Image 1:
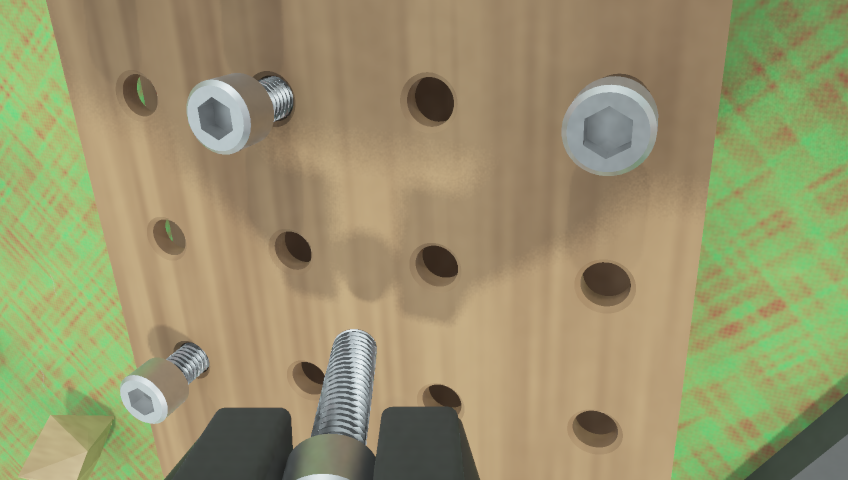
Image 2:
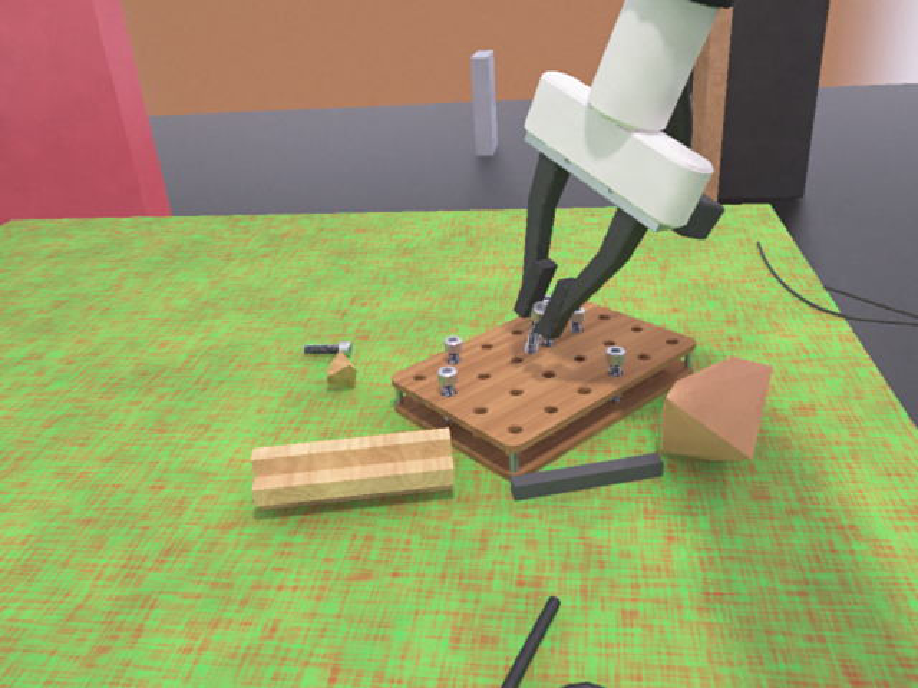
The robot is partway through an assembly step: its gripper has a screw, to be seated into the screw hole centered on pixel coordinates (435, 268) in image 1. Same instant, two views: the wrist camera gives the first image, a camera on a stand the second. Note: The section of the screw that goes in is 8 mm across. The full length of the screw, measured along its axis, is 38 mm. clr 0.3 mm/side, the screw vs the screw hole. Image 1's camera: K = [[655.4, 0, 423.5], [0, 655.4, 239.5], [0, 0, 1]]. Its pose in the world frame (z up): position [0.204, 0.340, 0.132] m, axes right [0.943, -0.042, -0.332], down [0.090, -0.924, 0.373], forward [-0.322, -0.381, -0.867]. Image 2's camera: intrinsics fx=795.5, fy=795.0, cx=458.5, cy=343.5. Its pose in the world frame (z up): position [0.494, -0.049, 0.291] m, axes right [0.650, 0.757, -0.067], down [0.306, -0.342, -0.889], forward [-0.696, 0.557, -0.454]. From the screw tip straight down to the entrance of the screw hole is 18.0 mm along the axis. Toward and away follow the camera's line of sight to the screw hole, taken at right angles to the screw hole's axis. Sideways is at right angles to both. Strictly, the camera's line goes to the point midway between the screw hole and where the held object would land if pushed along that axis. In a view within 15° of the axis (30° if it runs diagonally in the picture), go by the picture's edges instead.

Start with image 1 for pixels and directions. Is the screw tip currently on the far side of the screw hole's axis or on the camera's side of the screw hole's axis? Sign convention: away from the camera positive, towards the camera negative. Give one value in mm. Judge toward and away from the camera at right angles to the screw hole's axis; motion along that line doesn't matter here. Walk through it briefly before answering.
Image 1: tip at (355, 347), screw hole at (435, 268)
Image 2: tip at (530, 350), screw hole at (548, 374)
Let g be the gap along the axis, d the offset away from image 1's camera, and s the offset to the right in image 1
s ≈ -2.4 mm
In image 1 it looks 19.4 mm out along the axis: 0.52 g + 0.86 d + 0.02 s = 19.4
In image 2 it looks 15.9 mm out along the axis: 0.87 g - 0.08 d - 0.49 s = 15.9
Solving: g = 18.0 mm, d = 11.7 mm
So: 11.7
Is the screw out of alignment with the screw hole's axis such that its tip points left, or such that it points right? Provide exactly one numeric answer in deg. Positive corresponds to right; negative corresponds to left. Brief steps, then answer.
Tip at (355, 347)
30 mm back along its center line: (333, 471)
If it were straight, that would be at (260, 462)
The difference has a component of 62.1 px right
At about 7.52 px/mm, that's 62.1 / 7.52 = 8.3 mm
Its tail end leans asin(8.3 / 30) = 16° that way, so its tip points left
So: -16
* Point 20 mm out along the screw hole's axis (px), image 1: (395, 318)
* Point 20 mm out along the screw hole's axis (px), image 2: (548, 348)
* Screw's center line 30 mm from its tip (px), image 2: (539, 316)
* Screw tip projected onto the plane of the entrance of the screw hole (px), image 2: (531, 374)
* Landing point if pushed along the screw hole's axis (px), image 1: (393, 300)
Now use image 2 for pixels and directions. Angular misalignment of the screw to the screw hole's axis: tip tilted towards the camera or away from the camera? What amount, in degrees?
Away, 15°
